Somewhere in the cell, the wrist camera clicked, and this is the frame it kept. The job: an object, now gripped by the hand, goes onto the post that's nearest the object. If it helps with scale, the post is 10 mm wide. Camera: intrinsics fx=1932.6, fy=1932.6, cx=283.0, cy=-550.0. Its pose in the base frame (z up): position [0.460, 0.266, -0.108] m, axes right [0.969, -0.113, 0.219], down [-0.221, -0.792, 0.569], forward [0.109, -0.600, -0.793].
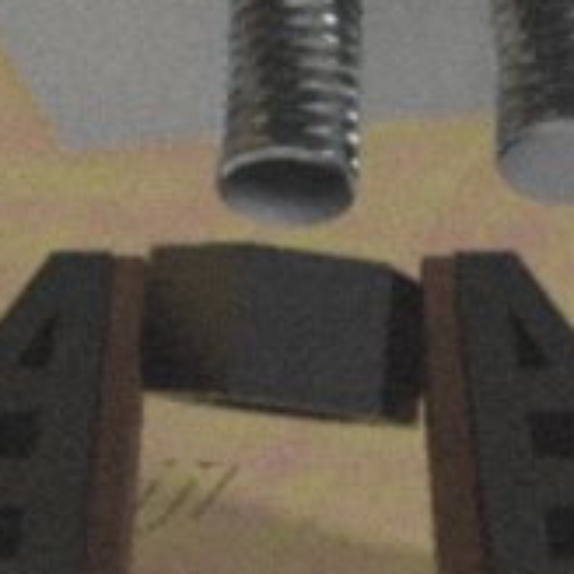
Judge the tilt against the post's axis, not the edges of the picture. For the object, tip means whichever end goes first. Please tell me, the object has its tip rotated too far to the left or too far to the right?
Too far to the right.

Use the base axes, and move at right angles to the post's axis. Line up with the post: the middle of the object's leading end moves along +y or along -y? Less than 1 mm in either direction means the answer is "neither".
neither

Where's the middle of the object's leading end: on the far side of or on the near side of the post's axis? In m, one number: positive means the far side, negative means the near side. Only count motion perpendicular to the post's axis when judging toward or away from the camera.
-0.001

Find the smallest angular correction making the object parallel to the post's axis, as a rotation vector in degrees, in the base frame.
[-19, 6, -5]

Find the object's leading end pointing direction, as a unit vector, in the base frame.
[0.35, 0.38, -0.85]

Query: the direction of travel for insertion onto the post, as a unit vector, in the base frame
[0.27, 0.04, -0.96]

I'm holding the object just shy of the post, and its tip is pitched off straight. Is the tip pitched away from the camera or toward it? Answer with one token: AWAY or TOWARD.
TOWARD

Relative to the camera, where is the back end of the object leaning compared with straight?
Away from the camera
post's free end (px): (285, 193)
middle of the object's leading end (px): (291, 263)
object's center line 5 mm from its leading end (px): (282, 348)
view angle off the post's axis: 61 degrees
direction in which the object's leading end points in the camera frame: [0.11, -0.87, 0.49]
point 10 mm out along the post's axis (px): (277, 342)
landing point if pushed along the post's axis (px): (294, 189)
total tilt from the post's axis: 21 degrees
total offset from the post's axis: 0.001 m
